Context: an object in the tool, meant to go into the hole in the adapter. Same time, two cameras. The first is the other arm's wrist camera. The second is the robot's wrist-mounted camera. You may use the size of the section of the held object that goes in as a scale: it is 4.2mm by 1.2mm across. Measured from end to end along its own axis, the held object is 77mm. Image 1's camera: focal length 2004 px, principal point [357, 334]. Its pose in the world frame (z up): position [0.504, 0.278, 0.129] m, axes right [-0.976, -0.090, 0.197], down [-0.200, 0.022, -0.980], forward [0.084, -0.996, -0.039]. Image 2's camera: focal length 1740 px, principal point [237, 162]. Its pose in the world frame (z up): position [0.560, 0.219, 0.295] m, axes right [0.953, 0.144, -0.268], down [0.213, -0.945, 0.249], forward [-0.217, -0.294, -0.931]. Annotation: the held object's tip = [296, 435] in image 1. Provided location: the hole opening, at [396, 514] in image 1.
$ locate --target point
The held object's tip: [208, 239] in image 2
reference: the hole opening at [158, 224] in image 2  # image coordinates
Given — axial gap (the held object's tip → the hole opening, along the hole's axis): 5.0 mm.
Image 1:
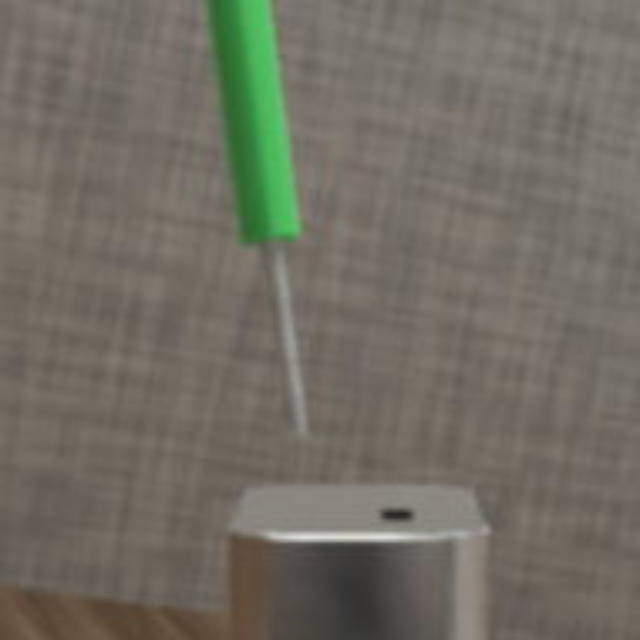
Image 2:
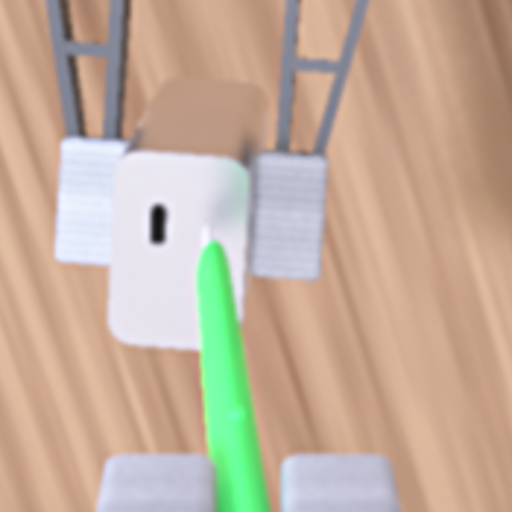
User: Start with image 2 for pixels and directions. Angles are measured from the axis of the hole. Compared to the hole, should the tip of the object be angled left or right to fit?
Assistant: Right.
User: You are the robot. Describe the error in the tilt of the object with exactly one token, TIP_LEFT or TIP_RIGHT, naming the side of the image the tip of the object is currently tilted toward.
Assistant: TIP_LEFT
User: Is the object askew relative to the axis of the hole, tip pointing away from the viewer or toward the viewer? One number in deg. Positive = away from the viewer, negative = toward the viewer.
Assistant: -1
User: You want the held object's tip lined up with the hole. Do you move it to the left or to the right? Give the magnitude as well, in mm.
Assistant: left, 5.9 mm
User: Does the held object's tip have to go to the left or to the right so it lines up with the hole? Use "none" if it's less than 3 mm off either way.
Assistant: left
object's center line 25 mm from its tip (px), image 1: [242, 38]
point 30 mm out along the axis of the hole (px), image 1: [397, 32]
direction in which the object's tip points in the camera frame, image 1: [0.13, 0.99, 0.00]
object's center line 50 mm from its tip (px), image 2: [234, 452]
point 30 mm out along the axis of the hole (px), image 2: [122, 314]
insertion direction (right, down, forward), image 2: [0.07, -0.26, 0.96]
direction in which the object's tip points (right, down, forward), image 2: [-0.06, -0.32, 0.95]
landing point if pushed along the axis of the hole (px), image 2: [212, 226]
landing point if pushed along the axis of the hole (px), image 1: [296, 515]
